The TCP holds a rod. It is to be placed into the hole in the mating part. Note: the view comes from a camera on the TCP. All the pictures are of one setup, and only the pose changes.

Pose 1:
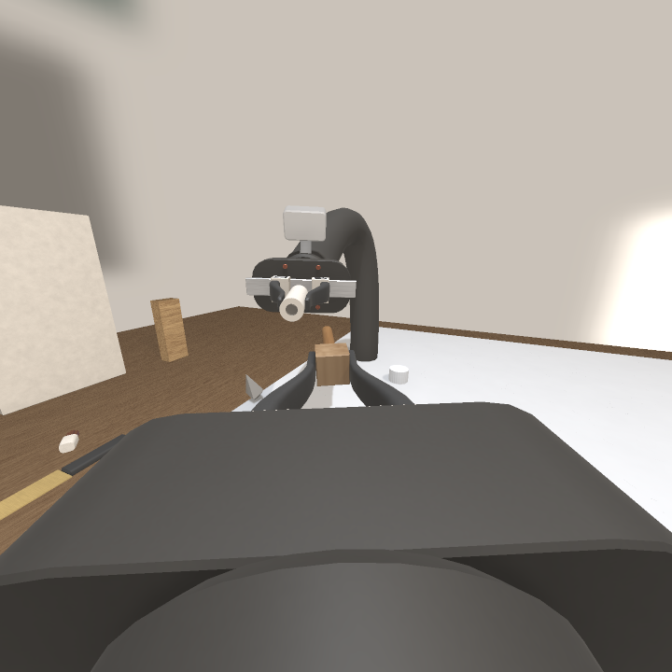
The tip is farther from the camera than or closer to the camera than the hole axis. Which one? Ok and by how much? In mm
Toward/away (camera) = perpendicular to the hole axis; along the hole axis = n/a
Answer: 9.2 mm farther
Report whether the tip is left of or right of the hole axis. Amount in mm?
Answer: 27.2 mm right
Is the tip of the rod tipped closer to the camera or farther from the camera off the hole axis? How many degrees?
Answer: 1° farther
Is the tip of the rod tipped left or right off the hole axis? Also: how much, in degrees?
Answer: 2° left
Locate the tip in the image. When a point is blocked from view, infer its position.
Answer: [326, 330]
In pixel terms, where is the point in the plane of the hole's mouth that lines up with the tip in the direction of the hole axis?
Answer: [326, 328]
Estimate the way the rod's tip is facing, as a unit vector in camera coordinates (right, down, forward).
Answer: [-0.08, -0.33, 0.94]

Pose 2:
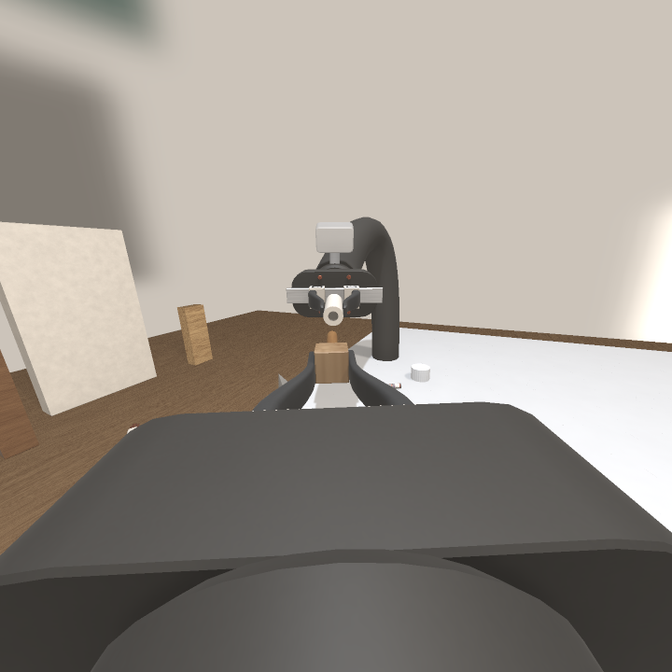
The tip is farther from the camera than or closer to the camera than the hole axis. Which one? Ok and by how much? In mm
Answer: 4.4 mm farther
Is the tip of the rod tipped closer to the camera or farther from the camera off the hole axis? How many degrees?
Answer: 5° farther
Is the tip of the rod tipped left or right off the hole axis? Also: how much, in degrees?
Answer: 1° left
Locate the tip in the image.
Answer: [332, 335]
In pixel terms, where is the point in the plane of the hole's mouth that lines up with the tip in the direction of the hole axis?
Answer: [333, 321]
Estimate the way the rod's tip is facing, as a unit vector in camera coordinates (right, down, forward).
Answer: [-0.01, -0.25, 0.97]

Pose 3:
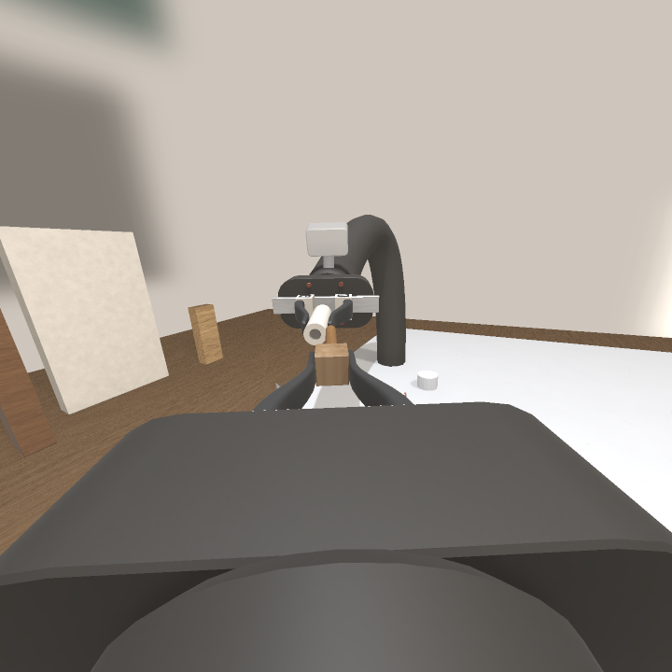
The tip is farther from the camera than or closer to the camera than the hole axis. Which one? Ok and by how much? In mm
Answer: 7.8 mm closer
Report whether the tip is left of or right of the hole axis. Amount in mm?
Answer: 10.1 mm right
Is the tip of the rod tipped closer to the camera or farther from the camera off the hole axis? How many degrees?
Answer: 1° farther
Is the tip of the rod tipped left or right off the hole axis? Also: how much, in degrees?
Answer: 4° left
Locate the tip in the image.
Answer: [330, 330]
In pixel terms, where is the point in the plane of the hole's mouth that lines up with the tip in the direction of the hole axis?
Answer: [331, 328]
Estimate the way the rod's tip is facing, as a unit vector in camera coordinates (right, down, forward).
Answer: [-0.03, -0.34, 0.94]

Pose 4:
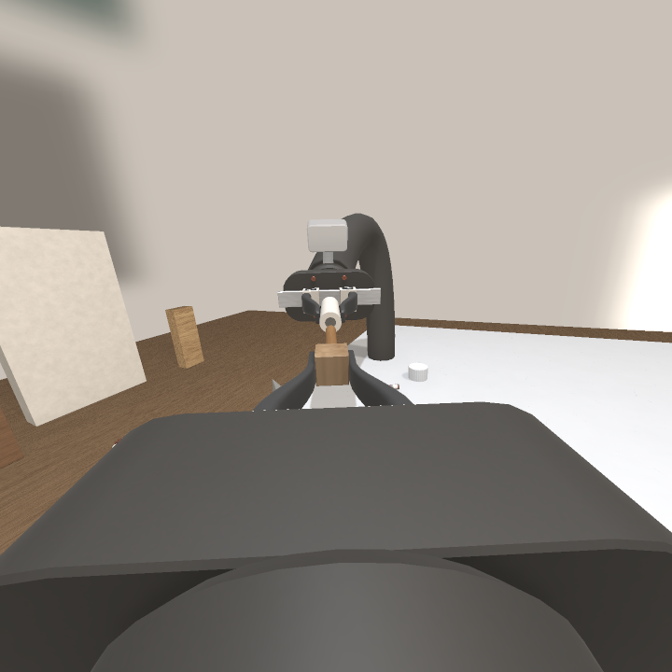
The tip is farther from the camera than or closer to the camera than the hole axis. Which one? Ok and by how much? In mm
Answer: 0.0 mm
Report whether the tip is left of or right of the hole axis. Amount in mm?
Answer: 0.0 mm
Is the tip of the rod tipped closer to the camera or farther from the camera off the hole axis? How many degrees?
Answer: 0°
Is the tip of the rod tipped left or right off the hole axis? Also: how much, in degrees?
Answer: 0°
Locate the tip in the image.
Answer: [330, 330]
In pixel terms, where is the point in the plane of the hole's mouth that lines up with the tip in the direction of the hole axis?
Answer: [330, 322]
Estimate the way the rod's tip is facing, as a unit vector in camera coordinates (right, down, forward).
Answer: [-0.03, -0.34, 0.94]

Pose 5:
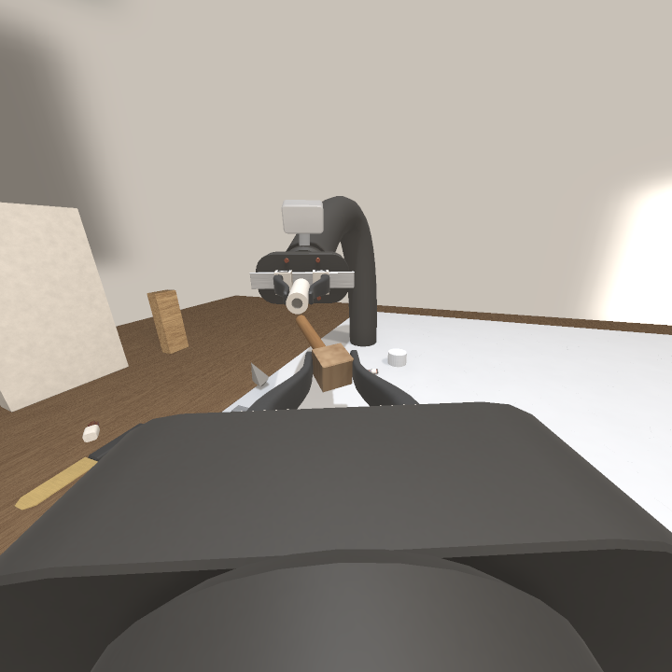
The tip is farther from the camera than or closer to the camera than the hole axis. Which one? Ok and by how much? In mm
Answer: 2.3 mm farther
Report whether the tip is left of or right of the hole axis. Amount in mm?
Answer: 5.2 mm right
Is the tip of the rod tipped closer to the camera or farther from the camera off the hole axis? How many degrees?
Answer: 4° closer
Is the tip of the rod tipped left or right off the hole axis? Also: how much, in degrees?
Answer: 22° left
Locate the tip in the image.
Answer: [300, 320]
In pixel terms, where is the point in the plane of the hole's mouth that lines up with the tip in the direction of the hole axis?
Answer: [303, 307]
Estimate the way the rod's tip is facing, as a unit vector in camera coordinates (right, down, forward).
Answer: [-0.40, -0.49, 0.78]

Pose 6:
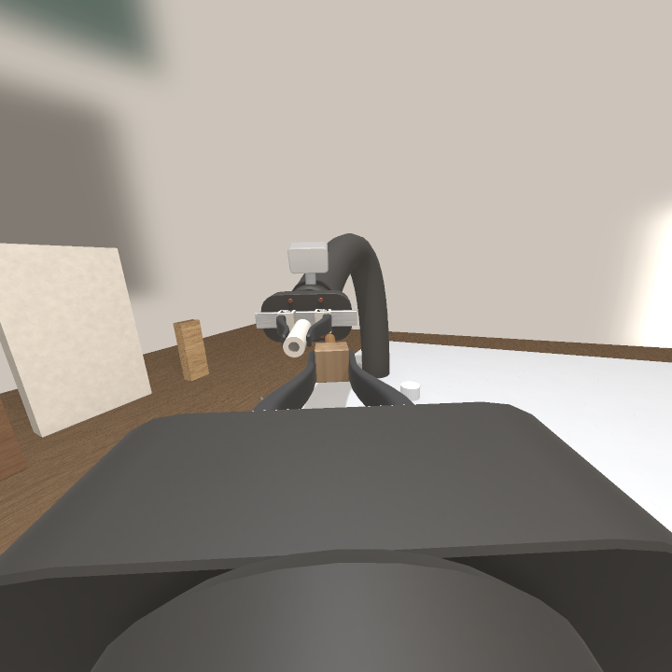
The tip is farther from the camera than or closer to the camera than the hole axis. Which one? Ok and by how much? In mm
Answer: 19.1 mm closer
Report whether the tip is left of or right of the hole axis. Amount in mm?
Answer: 24.2 mm right
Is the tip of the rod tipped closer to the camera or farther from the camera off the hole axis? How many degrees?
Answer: 5° farther
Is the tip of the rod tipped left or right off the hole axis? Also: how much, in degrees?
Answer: 1° left
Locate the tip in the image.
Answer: [329, 338]
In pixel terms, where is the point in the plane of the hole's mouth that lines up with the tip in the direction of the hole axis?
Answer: [330, 333]
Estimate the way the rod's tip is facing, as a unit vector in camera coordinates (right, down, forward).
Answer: [-0.04, -0.20, 0.98]
